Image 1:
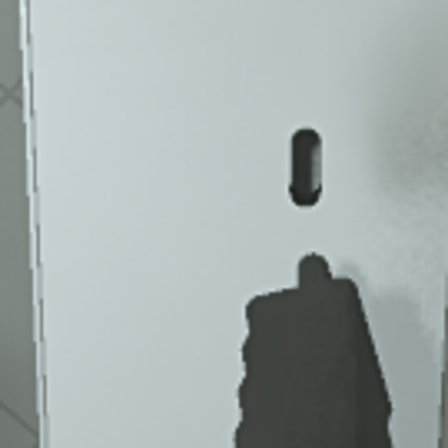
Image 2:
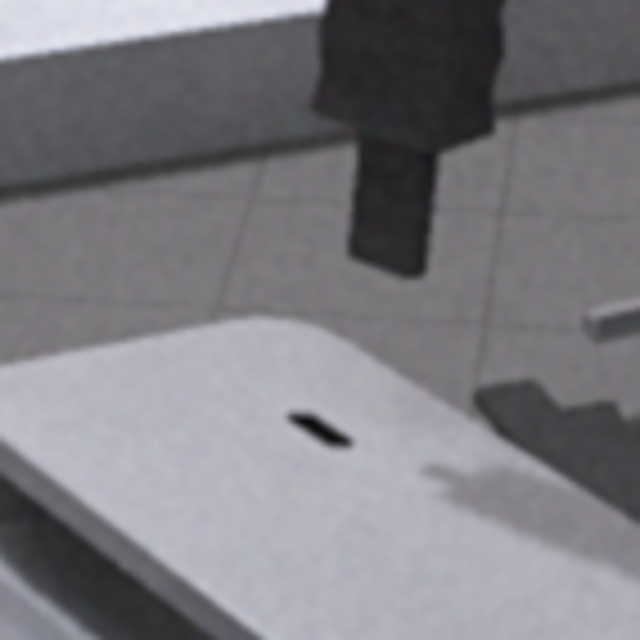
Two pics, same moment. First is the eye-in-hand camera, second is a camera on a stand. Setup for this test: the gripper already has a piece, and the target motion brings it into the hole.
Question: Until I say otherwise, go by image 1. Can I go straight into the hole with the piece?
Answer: Not yet. Roll the piece 16° clockwise, as seen from its tail end. Move the piece 1.7 mm to the left and 4.4 mm nearer to the camera. Then push it straight in.
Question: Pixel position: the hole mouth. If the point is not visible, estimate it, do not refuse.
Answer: (305, 168)
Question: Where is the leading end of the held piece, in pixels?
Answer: (320, 290)
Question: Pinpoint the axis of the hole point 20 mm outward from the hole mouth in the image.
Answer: (301, 260)
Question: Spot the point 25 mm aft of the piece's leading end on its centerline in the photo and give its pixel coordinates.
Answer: (317, 436)
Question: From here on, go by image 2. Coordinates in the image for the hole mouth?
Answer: (320, 429)
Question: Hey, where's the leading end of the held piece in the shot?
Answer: (386, 265)
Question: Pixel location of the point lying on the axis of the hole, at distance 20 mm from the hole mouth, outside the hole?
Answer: (342, 212)
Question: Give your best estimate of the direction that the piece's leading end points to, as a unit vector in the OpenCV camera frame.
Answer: [-0.10, 0.93, 0.35]
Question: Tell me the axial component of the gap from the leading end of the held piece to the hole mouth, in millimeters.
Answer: 16.6 mm
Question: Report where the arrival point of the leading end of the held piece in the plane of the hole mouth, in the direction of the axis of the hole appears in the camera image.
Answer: (366, 446)
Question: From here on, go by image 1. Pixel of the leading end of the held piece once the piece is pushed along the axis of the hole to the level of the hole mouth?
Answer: (322, 212)
